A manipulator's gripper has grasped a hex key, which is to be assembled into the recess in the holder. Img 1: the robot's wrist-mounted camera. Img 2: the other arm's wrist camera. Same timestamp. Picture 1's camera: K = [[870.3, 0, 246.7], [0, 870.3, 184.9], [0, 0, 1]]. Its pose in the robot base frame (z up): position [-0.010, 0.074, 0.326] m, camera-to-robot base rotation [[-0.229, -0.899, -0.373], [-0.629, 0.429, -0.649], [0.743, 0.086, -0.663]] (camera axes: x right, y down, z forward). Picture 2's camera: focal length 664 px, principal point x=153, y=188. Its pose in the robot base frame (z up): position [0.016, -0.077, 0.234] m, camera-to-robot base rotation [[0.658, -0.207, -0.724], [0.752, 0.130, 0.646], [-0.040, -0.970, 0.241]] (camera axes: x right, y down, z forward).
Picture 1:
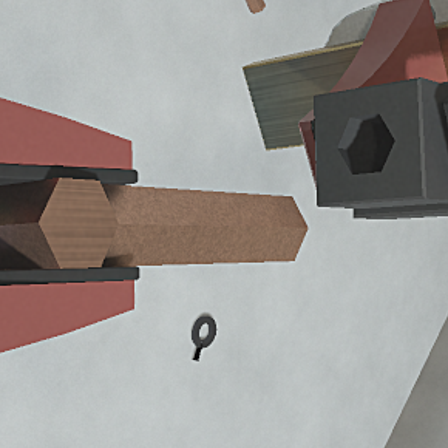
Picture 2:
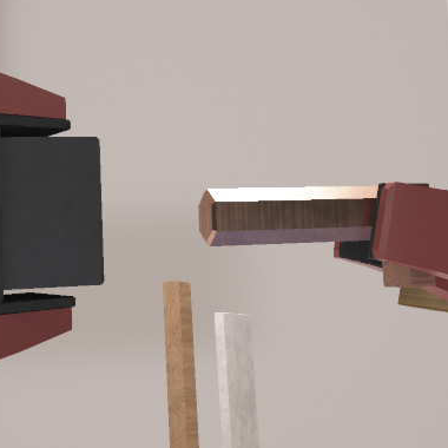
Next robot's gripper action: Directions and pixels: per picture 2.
Move the hex key 1.2 mm toward the top of the picture and 12.8 mm toward the viewer. Then push it straight in.
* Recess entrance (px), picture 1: x=365, y=144
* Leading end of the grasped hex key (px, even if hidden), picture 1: x=281, y=229
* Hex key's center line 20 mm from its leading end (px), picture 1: x=172, y=227
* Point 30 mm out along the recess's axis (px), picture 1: x=235, y=123
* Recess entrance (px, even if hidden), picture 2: x=92, y=213
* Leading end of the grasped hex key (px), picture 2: x=205, y=217
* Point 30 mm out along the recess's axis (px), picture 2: x=291, y=207
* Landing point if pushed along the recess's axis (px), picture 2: x=81, y=221
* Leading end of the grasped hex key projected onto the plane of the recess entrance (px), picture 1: x=364, y=230
